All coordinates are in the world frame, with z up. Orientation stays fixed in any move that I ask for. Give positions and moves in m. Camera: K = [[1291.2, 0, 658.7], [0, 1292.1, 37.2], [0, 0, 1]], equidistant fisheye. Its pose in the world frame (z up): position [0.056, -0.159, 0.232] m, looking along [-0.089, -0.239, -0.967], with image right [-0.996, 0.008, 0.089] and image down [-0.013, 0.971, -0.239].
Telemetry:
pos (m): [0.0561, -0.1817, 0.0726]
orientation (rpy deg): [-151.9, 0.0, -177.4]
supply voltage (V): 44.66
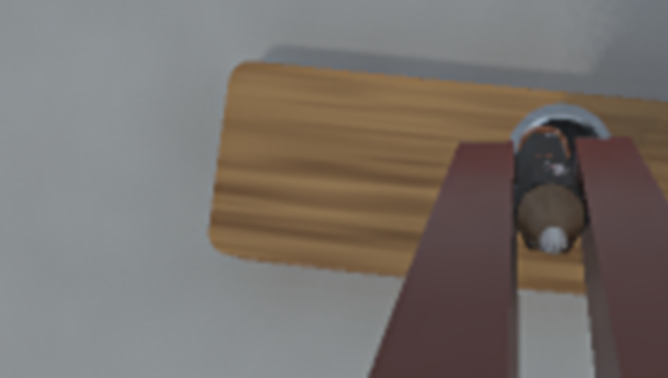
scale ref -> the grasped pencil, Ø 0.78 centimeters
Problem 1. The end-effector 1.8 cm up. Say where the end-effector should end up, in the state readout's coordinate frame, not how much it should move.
[0.0561, -0.1817, 0.0906]

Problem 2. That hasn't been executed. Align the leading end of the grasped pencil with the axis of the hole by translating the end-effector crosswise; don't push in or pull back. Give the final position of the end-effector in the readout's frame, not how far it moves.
[0.0531, -0.1818, 0.0726]
